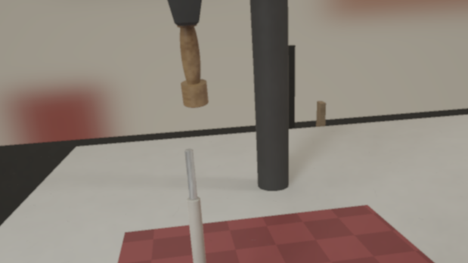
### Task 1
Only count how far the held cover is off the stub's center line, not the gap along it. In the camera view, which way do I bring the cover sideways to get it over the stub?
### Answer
To the left
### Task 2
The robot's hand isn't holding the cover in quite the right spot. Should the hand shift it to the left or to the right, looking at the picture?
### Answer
It should shift it to the left.
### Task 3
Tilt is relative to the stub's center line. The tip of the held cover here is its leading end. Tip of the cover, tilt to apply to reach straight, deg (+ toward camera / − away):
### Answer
10.3°
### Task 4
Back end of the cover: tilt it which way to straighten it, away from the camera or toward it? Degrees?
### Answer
Away from the camera, 10.3°
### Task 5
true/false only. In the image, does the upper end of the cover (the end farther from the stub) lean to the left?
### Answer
true
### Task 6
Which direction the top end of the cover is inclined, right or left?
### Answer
It is inclined to the left.
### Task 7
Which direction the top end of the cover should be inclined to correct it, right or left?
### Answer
It should be inclined to the right.
